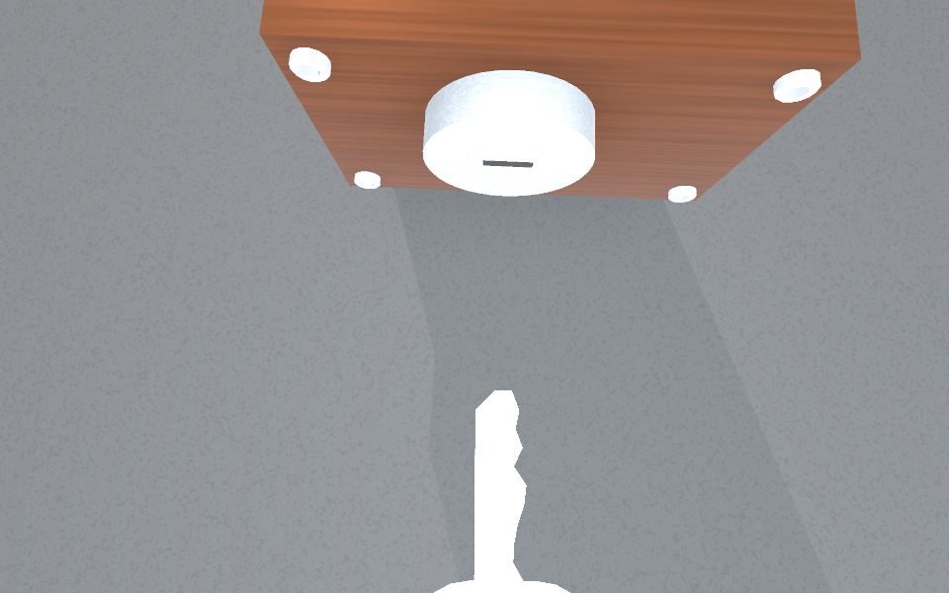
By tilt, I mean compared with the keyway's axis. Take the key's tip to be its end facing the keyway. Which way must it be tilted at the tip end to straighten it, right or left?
right

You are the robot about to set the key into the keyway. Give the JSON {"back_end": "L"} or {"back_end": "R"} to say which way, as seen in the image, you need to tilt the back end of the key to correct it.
{"back_end": "L"}

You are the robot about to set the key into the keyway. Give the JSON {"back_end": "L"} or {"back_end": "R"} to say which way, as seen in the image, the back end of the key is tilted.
{"back_end": "R"}

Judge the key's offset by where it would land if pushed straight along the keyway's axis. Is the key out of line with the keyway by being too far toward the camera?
Yes

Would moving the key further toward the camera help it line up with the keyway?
No
